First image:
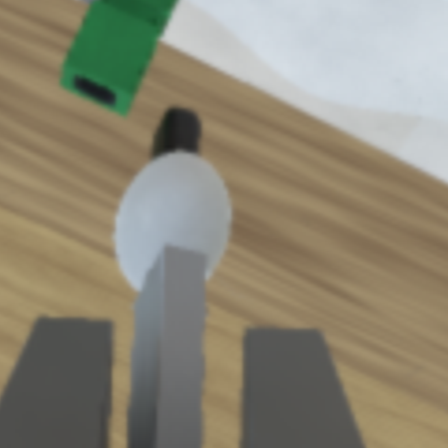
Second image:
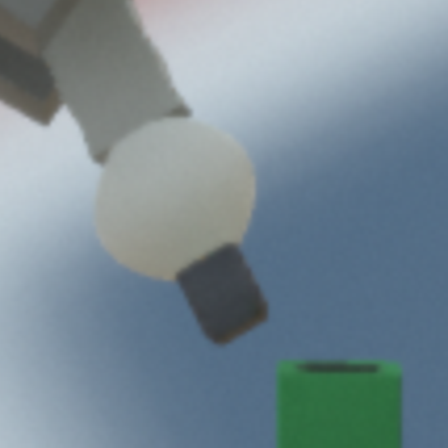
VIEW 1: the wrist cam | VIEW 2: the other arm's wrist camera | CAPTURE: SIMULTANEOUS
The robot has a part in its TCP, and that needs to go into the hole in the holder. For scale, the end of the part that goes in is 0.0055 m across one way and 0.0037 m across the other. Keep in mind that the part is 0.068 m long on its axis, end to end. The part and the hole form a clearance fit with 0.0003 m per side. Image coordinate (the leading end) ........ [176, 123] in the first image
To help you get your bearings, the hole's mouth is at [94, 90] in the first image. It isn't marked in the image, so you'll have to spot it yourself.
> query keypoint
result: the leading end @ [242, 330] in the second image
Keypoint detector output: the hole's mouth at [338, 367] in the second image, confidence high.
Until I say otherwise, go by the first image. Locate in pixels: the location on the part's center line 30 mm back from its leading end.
[164, 405]
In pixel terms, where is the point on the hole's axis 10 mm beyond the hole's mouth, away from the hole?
[51, 184]
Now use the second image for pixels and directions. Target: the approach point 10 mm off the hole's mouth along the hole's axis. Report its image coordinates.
[339, 230]
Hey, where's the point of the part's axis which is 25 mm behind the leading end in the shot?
[105, 63]
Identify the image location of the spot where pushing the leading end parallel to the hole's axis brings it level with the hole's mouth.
[242, 349]
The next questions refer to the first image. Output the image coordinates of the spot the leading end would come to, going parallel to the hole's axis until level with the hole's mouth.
[183, 109]
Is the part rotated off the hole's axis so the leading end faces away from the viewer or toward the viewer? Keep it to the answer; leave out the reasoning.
Away
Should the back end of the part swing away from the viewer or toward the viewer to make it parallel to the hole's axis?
Away
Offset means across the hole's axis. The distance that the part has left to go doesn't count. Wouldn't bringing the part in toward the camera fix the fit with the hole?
No
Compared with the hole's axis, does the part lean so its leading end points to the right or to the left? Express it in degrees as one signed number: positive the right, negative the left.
-15
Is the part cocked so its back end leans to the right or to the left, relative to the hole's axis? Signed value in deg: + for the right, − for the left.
15
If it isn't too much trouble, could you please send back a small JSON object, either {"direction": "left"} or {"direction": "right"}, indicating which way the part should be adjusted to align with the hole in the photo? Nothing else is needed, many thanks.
{"direction": "left"}
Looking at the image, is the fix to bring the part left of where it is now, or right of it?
The fix is to bring it left.
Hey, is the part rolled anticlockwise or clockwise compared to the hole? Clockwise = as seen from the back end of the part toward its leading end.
Clockwise
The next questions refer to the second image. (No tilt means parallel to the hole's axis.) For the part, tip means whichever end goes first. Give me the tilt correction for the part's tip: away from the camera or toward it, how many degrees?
Away from the camera, 19°
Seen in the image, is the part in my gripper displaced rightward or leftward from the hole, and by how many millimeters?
Leftward, 7 mm
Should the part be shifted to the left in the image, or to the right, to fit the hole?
It should be shifted to the right.
